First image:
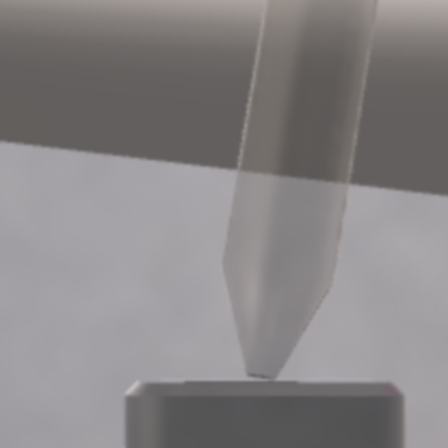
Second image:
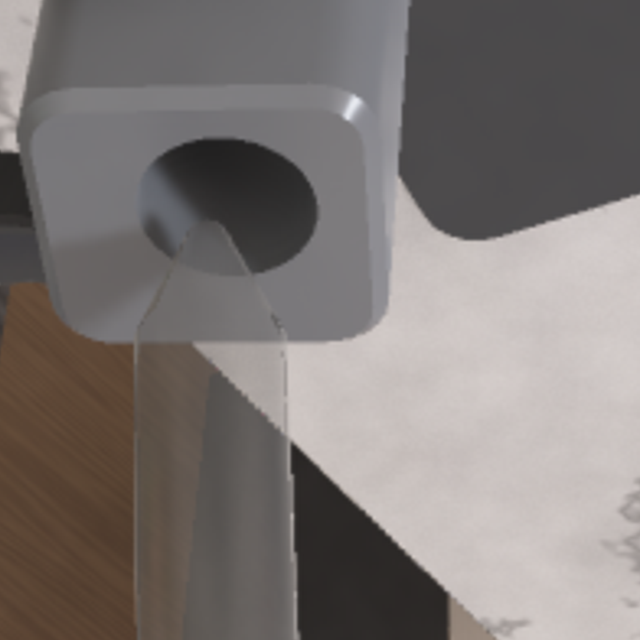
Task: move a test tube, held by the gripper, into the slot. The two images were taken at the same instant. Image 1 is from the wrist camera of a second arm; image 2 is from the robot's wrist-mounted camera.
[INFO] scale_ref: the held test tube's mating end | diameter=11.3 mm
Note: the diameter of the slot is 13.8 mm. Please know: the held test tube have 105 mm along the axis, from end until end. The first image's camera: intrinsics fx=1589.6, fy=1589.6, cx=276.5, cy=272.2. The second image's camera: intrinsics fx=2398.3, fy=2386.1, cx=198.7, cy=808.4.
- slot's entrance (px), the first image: [241, 381]
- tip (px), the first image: [260, 377]
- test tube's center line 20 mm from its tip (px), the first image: [292, 180]
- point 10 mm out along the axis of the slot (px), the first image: [242, 280]
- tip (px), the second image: [206, 231]
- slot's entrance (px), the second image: [226, 209]
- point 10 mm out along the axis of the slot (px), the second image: [214, 304]
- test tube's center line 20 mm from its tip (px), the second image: [212, 453]
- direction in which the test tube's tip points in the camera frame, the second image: [-0.02, -0.91, 0.42]
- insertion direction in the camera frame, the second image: [0.09, -0.83, 0.54]
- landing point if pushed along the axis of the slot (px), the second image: [207, 228]
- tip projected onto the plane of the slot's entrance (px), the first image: [260, 381]

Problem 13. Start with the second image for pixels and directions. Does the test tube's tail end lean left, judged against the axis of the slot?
no

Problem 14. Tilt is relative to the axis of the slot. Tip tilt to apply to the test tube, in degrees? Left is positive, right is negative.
-7°

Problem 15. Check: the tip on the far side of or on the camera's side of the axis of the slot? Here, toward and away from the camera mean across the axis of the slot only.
far side

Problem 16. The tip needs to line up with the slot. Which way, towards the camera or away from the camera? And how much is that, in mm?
2 mm towards

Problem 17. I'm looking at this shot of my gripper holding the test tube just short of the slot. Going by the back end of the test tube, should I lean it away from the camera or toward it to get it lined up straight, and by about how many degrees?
Toward the camera, 8°

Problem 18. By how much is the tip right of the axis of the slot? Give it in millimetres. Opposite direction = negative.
-1

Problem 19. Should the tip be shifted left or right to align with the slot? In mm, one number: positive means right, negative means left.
1

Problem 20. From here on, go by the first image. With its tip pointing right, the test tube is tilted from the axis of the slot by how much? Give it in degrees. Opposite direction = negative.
-9

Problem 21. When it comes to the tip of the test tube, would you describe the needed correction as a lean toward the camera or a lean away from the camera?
Away

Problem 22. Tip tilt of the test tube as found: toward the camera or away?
As found, the tip is tilted 5° toward the camera.
